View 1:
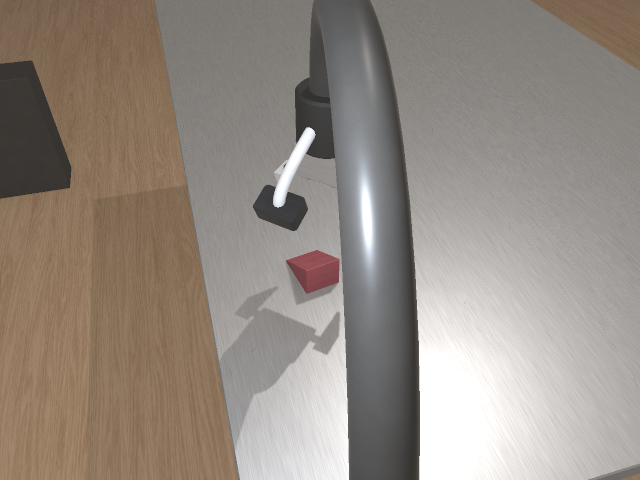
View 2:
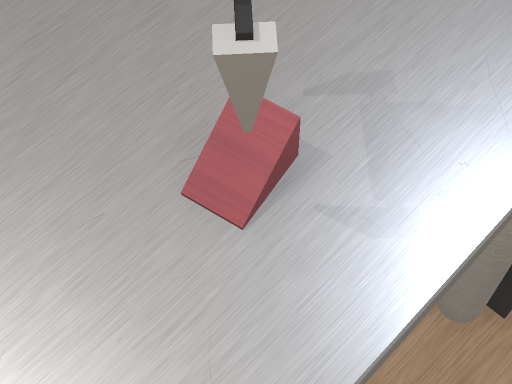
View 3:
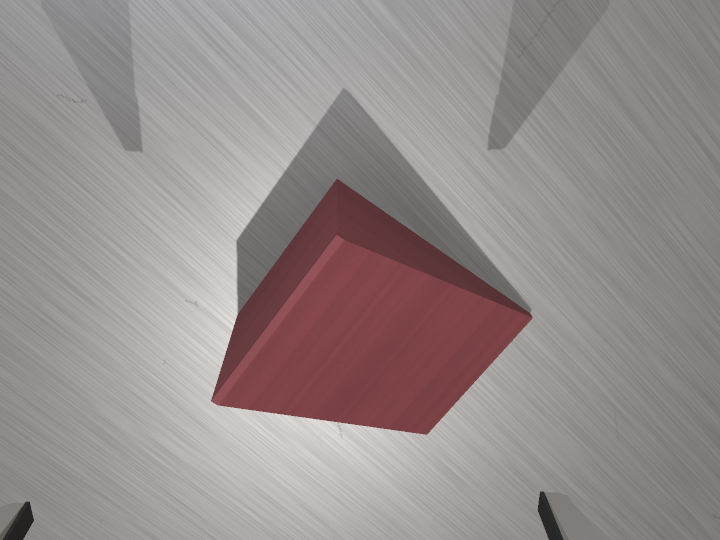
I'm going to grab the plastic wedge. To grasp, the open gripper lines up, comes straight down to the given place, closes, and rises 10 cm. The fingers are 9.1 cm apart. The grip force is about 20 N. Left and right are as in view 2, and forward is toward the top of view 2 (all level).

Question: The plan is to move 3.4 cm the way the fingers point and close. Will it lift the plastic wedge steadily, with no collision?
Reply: No.
